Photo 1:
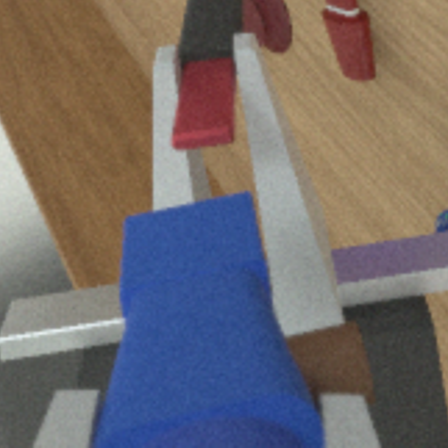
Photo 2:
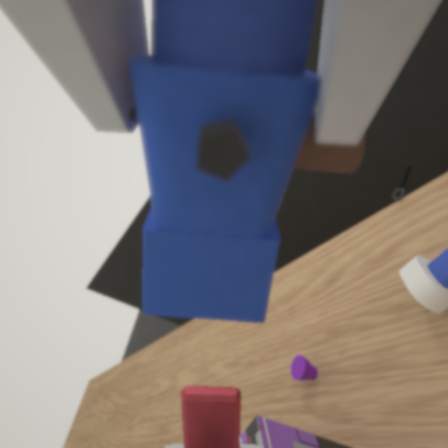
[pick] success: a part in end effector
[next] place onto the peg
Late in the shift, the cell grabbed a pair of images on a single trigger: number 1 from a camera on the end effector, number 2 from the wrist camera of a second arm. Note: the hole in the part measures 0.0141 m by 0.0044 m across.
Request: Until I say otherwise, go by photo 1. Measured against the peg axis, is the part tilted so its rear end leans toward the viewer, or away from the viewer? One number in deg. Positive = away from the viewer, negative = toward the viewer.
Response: 0

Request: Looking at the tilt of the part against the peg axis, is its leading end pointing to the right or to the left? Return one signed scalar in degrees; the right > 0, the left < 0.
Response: -6

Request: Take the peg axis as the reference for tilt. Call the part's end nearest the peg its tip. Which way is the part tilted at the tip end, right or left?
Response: Left

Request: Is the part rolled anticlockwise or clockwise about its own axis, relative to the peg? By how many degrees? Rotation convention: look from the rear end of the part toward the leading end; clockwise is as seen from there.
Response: 1 degree anticlockwise

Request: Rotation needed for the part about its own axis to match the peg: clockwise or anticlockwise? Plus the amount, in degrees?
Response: 1 degree clockwise

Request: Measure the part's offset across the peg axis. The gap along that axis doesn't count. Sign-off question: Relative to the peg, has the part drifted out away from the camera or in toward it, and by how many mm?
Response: Out away from the camera, 2.1 mm

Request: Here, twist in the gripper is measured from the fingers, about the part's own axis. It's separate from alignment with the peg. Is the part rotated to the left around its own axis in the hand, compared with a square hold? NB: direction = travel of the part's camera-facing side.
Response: Yes
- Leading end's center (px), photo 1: [193, 235]
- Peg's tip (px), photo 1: [202, 141]
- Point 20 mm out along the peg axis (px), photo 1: [197, 199]
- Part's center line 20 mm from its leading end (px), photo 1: [199, 327]
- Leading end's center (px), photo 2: [205, 296]
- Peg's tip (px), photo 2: [210, 390]
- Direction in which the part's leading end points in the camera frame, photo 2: [-0.09, 0.92, 0.37]
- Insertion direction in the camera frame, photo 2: [0.00, 0.94, 0.34]
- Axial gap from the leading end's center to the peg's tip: 26.8 mm
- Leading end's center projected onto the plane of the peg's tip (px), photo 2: [207, 399]
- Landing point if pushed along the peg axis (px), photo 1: [201, 151]
